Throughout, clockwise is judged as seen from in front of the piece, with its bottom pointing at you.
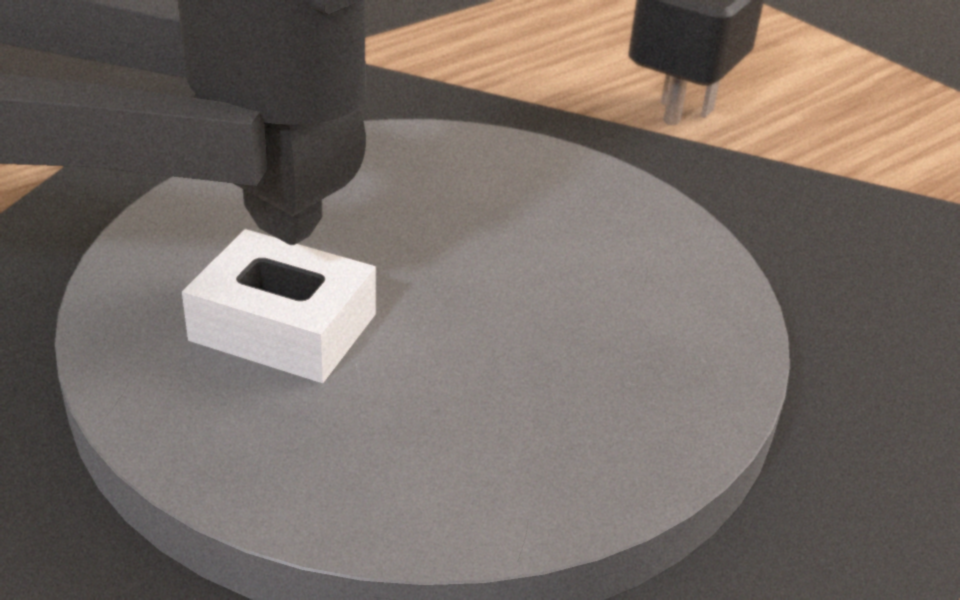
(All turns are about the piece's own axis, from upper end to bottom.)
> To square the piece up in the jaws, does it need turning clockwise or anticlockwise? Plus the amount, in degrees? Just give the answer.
27 deg clockwise
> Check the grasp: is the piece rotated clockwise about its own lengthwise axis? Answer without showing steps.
No
